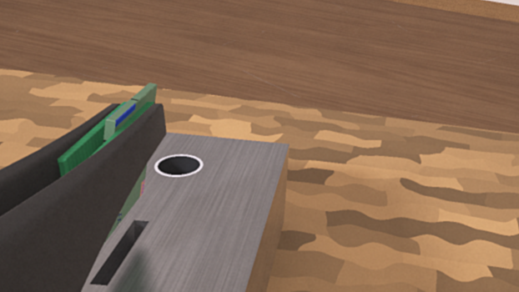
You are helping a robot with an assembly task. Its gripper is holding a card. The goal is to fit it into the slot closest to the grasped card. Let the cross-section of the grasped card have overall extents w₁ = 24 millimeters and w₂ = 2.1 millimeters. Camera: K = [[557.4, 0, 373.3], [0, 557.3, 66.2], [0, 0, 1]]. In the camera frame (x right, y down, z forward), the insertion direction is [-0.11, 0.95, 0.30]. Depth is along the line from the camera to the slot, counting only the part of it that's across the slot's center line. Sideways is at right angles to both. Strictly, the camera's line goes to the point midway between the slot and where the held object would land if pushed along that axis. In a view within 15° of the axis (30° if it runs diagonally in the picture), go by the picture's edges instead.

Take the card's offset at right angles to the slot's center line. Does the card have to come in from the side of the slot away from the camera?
Yes
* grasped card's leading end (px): [120, 217]
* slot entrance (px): [121, 249]
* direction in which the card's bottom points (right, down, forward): [-0.23, 0.93, 0.29]
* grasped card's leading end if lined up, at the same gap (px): [121, 219]
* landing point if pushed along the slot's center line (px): [121, 247]
